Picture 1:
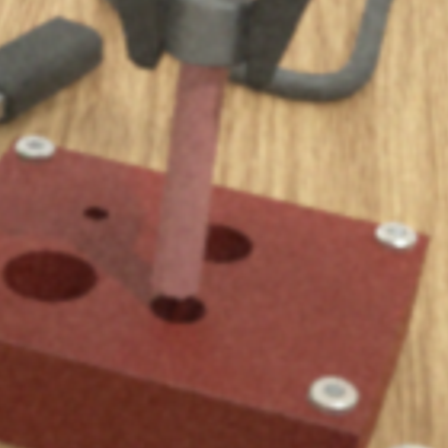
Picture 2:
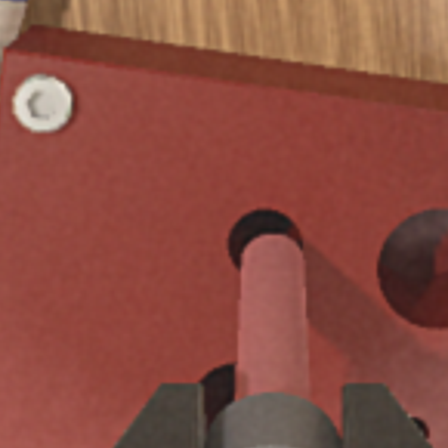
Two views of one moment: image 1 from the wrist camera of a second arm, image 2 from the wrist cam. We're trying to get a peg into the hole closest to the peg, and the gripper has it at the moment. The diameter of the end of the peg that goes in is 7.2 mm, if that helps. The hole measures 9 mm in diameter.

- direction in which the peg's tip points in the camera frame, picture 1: [-0.13, 0.85, 0.51]
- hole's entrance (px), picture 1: (178, 308)
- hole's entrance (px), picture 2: (264, 244)
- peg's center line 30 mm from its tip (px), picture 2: (272, 404)

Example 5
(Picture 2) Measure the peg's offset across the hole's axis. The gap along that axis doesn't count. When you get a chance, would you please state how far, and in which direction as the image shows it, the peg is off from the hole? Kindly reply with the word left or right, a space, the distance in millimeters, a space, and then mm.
right 0.9 mm
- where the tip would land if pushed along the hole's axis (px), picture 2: (272, 252)
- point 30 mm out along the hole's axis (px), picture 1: (196, 136)

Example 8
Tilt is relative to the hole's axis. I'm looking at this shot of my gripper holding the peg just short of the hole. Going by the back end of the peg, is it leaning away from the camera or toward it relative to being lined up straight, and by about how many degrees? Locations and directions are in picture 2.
Away from the camera, 9°

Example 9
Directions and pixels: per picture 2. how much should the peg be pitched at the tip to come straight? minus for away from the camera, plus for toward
-9°
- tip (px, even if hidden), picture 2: (272, 259)
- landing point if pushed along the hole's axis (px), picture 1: (173, 303)
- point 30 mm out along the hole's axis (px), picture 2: (264, 340)
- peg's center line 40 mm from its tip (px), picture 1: (207, 36)
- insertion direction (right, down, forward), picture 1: [-0.11, 0.77, 0.63]
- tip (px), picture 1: (174, 289)

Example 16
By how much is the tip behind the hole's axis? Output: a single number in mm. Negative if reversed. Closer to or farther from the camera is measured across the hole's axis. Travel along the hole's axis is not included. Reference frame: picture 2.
1.0

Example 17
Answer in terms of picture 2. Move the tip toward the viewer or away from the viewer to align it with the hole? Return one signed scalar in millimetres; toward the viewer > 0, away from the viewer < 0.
1.0

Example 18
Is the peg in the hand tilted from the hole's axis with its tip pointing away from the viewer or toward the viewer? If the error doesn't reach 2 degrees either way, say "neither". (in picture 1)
toward

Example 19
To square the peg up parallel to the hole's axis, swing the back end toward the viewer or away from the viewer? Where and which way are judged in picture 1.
toward

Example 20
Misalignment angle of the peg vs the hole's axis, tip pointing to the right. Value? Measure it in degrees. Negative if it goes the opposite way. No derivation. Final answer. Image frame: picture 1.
-1

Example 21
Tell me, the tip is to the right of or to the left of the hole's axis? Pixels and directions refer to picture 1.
left

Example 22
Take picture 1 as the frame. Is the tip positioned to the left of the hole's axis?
yes
